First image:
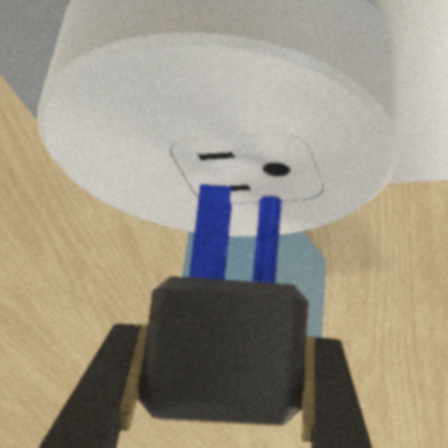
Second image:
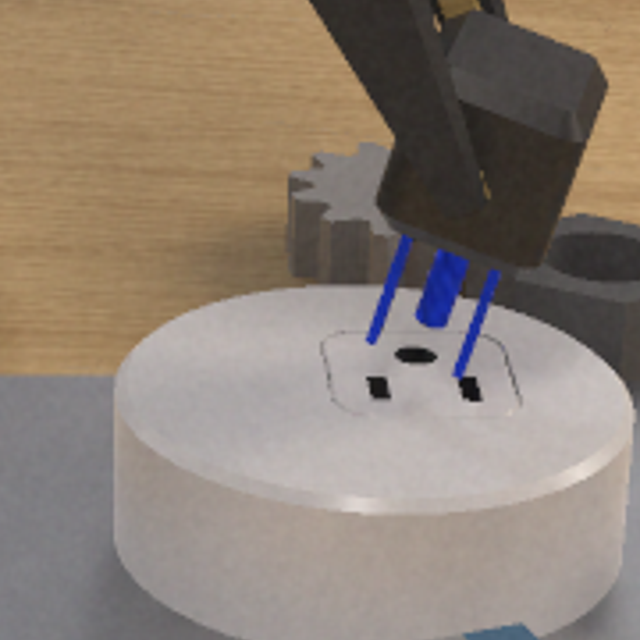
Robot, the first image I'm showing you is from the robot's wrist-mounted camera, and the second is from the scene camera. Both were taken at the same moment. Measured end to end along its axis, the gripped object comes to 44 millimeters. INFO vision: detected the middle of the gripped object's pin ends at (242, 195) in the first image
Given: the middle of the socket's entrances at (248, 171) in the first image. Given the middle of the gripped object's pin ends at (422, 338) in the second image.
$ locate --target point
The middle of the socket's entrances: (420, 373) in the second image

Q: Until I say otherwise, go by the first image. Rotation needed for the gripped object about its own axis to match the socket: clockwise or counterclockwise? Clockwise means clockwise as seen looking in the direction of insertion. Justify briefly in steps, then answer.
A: Across its tip, its midline runs from (201, 192) to (282, 198)
Matched to the socket, that would run from (203, 195) to (281, 195)
So it's rolled about 16° clockwise
Answer: counterclockwise
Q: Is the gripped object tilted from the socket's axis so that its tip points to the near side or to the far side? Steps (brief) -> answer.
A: If it were straight, the gripped object would be seen about 60° from end-on
It's seen about 75° from end-on
Its tail end leans 75 - 60 = 15° to the far side, so its tip points to the near side
Answer: near side
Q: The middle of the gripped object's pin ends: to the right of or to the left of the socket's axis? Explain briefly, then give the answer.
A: Tip at (242, 195), socket at (248, 171)
Gap along the axis ≈ 5.7 mm
Pushed straight in, it lands at (245, 171)
Its miss has a component of 3.7 px left
Scale that way ≈ 4.85 px/mm
Offset = 3.7 / 4.85 = 0.8 mm
Answer: left
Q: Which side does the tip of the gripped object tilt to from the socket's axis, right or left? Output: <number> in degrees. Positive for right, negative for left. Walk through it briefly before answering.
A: Tip at (242, 195)
30 mm back along its center line: (227, 346)
If it were straight, that would be at (225, 336)
The difference has a component of 3.1 px right
At about 5.37 px/mm, that's 3.1 / 5.37 = 0.6 mm
Its tail end leans asin(0.6 / 30) = 1° that way, so its tip points left
Answer: -1
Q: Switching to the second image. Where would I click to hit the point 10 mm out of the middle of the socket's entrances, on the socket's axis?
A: (423, 308)
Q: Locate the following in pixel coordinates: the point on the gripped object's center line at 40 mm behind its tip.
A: (513, 84)
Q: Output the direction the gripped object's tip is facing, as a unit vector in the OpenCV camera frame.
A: [-0.36, 0.80, 0.48]
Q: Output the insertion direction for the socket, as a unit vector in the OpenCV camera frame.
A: [-0.11, 0.86, 0.50]
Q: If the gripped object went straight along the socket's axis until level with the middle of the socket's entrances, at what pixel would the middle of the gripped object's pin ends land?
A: (420, 375)
